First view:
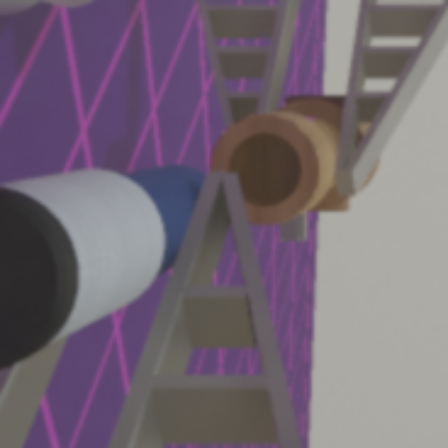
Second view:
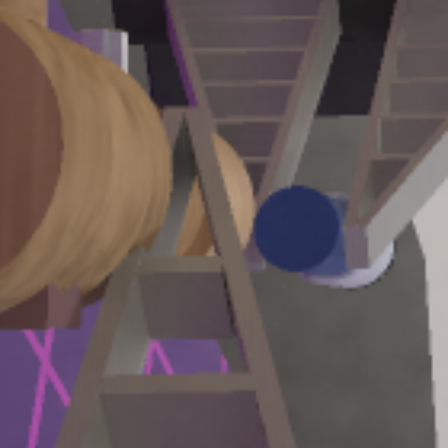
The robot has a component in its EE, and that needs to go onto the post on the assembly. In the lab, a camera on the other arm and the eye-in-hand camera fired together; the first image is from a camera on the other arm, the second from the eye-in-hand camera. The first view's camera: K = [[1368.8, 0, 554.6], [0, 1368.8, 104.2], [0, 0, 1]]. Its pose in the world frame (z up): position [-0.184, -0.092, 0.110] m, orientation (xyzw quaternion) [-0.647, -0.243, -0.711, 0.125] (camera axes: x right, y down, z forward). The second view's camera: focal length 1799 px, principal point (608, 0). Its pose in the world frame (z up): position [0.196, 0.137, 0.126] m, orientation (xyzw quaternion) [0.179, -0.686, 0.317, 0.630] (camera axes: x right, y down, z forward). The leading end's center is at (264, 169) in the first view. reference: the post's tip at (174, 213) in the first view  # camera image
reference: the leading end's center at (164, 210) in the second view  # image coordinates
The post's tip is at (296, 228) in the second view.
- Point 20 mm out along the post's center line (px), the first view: (213, 200)
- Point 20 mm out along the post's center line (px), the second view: (271, 221)
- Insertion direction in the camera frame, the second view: [0.00, 0.18, 0.98]
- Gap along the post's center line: 68 mm
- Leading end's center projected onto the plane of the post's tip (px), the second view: (277, 238)
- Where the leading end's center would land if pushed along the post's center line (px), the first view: (152, 202)
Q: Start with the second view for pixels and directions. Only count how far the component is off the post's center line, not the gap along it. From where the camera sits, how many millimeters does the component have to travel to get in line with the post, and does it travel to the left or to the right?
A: 3 mm, to the right
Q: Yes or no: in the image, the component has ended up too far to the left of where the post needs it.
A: Yes
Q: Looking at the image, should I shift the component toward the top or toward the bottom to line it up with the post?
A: Shift it toward the top of the image.
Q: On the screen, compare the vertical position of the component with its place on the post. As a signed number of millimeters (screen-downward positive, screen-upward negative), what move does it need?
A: -1 mm
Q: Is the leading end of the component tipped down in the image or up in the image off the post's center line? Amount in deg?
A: 0°
